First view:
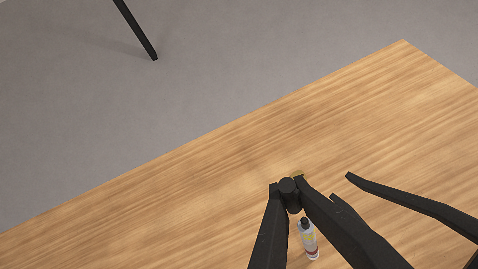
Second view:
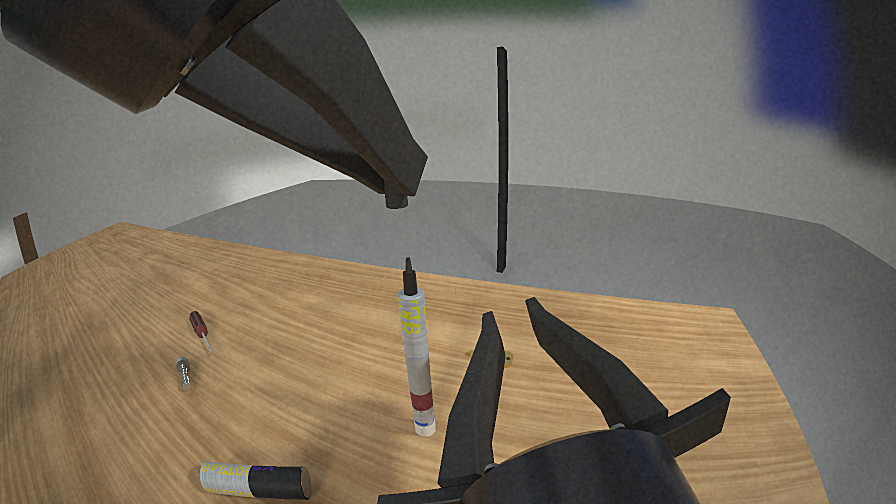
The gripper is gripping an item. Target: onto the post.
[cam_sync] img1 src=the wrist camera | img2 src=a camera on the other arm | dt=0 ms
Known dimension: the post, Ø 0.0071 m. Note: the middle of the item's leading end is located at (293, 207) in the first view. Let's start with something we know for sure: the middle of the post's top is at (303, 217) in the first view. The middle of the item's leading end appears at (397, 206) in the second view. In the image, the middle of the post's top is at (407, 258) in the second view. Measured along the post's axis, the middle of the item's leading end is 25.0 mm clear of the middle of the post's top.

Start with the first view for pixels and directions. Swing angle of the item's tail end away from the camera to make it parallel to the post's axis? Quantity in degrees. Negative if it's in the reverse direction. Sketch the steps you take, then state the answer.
If it were straight, the item would be seen about 21° from end-on
It's seen about 21° from end-on
Its tail end leans 21 - 21 = 0°
=> 0

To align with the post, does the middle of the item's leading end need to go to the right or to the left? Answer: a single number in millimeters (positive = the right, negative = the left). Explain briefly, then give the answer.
Leading end at (293, 207), post at (303, 217)
Gap along the axis ≈ 25.0 mm
Pushed straight on, it lands at (297, 218)
Its miss has a component of 6.5 px to the left
Scale that way ≈ 1.31 px/mm
Offset = 6.5 / 1.31 = 5.0 mm
=> 5.0

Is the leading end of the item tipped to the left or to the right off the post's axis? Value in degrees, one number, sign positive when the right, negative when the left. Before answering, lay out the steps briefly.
Leading end at (293, 207)
30 mm back along its center line: (288, 190)
If it were straight, that would be at (288, 190)
The difference has a component of 0.0 px to the left
At about 1.64 px/mm, that's 0.0 / 1.64 = 0.0 mm
Its tail end leans asin(0.0 / 30) = 0° that way
=> 0
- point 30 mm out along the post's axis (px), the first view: (300, 203)
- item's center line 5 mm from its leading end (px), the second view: (396, 195)
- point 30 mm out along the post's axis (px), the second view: (403, 196)
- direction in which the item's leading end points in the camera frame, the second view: [0.02, 0.93, 0.36]
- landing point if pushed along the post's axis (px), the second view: (400, 255)

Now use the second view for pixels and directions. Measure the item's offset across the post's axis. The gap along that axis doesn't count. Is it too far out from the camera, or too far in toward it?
Too far out from the camera, 3.7 mm.
